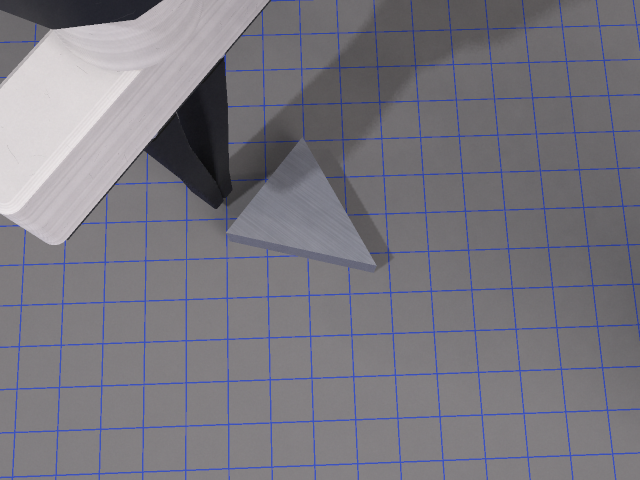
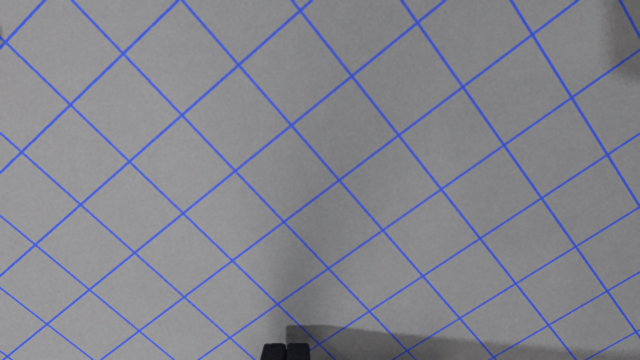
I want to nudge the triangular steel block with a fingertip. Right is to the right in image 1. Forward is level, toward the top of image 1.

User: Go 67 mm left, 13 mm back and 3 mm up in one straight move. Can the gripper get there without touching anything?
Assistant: Yes.
